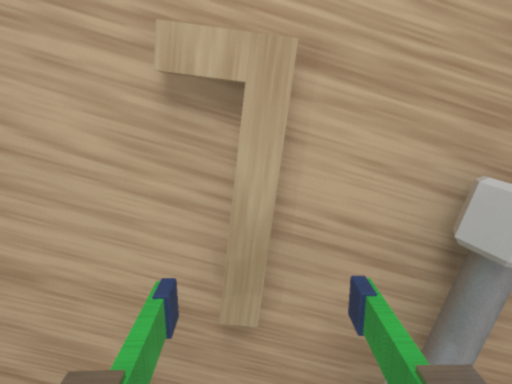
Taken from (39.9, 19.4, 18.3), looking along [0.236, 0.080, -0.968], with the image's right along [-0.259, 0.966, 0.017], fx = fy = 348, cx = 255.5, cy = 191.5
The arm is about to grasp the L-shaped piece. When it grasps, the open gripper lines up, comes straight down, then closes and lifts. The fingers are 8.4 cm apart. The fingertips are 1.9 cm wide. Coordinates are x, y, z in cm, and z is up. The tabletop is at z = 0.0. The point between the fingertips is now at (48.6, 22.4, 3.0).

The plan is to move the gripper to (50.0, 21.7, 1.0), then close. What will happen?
It's held firmly, and lifts cleanly.

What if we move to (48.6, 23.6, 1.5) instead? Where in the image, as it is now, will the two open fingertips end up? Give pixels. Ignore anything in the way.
(205, 286) and (361, 284)
